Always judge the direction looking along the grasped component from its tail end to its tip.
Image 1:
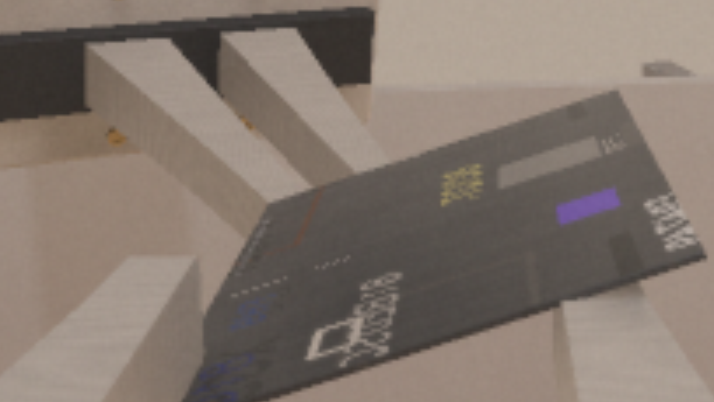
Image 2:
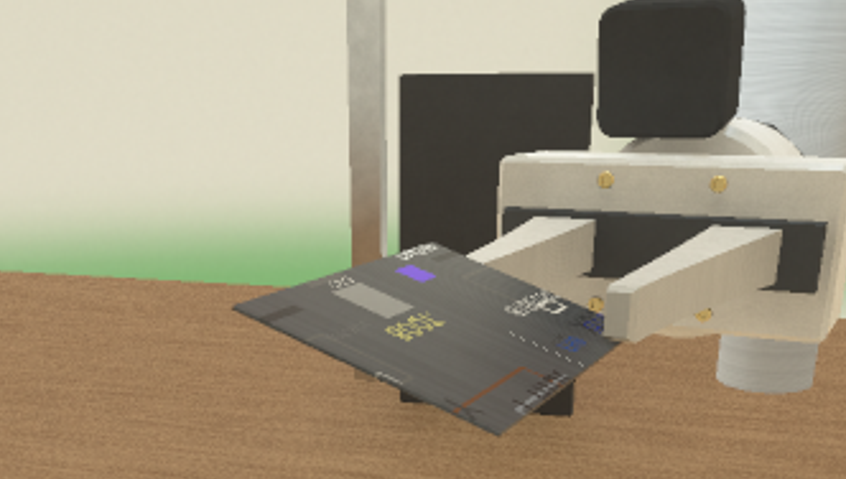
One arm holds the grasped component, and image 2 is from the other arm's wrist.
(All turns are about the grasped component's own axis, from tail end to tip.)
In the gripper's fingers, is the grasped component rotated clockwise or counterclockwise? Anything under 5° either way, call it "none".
Counterclockwise
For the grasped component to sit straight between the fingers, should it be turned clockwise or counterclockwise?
Clockwise
